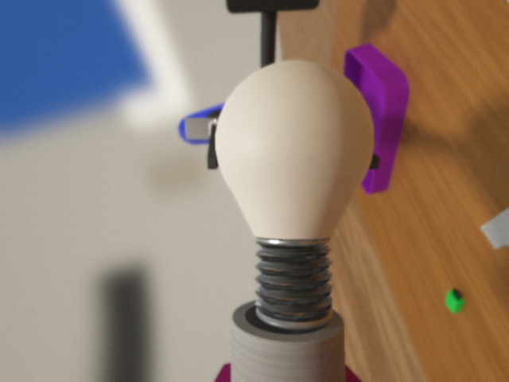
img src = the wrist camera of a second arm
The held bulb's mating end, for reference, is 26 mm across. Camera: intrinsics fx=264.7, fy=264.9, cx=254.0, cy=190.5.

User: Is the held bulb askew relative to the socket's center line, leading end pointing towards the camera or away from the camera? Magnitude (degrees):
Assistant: towards, 1°
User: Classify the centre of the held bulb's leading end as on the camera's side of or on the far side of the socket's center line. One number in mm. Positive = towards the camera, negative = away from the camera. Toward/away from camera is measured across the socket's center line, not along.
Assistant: -0.3
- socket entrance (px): (286, 315)
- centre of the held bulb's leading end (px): (293, 314)
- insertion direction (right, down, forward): [0.00, 1.00, -0.07]
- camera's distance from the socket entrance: 9.8 cm
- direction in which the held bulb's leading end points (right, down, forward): [0.00, 1.00, -0.08]
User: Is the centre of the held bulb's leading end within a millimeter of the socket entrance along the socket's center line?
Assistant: yes
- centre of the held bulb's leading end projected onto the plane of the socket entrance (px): (293, 315)
